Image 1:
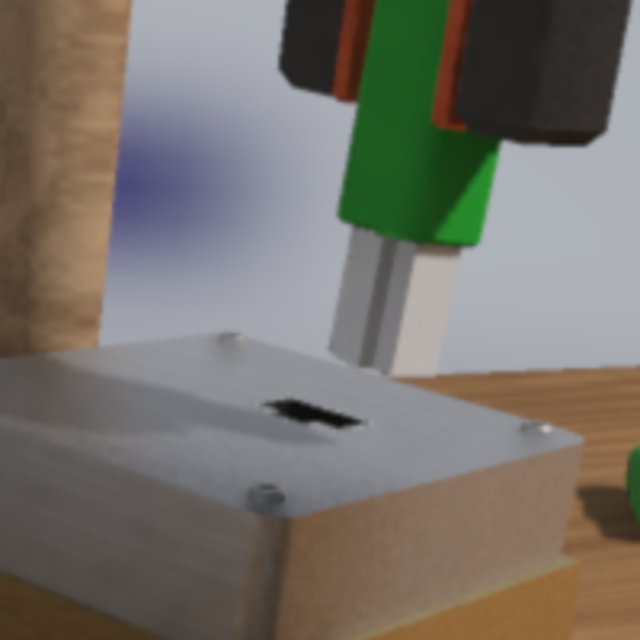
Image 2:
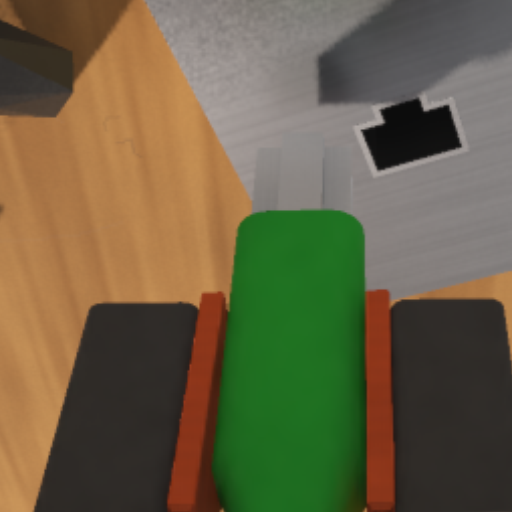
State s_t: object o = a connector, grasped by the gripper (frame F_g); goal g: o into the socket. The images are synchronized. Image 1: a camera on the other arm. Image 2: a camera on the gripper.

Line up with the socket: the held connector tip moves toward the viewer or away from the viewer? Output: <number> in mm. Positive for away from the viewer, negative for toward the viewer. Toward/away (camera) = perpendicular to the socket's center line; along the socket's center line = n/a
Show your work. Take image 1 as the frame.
Image 1: tip at (380, 365), socket at (314, 413)
Image 2: tip at (306, 167), socket at (411, 138)
Let g be the gap along the axis, d the offset away from image 1's camera, and s the offset to the right in image 1
s ≈ 6.8 mm
In image 1 it looks 6.6 mm out along the axis: 0.97 g + 0.23 d = 6.6
In image 2 it looks -13.5 mm across the axis (right is positive): 0.72 d - 0.7 s = -13.5
Solving: g = 9.7 mm, d = -12.1 mm
=> +12.1
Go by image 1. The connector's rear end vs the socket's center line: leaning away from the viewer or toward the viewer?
away
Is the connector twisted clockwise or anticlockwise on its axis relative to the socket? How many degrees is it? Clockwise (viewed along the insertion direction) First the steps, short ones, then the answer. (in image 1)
Across its tip, its midline runs from (351, 364) to (409, 366)
Matched to the socket, that would run from (359, 367) to (400, 363)
So it's rolled about 18° clockwise
=> 18 degrees clockwise
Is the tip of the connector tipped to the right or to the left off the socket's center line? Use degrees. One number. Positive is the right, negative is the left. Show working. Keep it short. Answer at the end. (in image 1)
Tip at (380, 365)
30 mm back along its center line: (434, 95)
If it were straight, that would be at (427, 94)
The difference has a component of 7.1 px to the right
At about 9.2 px/mm, that's 7.1 / 9.2 = 0.8 mm
Its rear end leans asin(0.8 / 30) = 2° that way, so its tip points to the left
=> -2
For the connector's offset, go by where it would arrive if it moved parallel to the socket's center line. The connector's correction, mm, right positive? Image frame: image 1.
-6.8 mm
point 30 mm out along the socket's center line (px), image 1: (354, 164)
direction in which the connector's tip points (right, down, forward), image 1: [-0.16, 0.93, 0.34]
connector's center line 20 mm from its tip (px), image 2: (300, 280)
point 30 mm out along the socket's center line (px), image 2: (421, 293)
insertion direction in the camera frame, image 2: [0.00, -0.76, 0.65]
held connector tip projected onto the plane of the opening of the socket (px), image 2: (308, 123)
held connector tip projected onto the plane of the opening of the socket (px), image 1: (366, 446)
